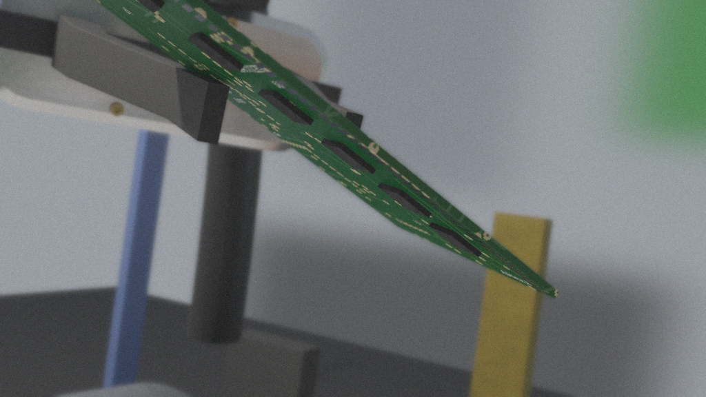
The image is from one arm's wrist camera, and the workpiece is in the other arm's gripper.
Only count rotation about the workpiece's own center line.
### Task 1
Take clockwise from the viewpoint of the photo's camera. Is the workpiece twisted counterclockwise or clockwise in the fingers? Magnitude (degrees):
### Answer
clockwise, 25.4 degrees

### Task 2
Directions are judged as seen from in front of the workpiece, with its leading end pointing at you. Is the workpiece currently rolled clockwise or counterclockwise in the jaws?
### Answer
clockwise
